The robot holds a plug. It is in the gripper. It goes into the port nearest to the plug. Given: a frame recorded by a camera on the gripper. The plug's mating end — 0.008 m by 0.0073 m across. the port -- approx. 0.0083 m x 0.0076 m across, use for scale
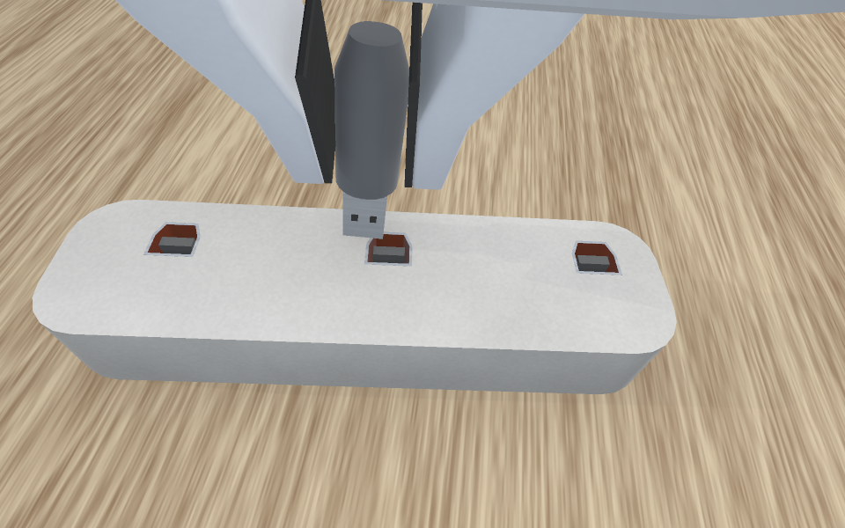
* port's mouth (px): (389, 248)
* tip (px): (364, 224)
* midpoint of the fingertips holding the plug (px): (371, 147)
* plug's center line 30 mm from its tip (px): (371, 95)
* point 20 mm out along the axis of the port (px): (389, 174)
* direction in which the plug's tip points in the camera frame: [-0.13, 0.61, 0.78]
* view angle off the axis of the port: 39°
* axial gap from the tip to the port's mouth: 2.2 mm
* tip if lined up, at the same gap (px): (389, 241)
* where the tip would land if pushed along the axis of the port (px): (364, 231)

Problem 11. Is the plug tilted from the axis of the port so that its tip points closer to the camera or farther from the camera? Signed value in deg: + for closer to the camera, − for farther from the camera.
0

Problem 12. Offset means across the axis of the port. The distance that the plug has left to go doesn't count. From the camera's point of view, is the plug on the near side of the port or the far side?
The far side.

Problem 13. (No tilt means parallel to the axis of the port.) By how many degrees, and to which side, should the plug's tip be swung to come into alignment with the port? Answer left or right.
4 degrees, right

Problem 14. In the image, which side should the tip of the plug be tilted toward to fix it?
Right
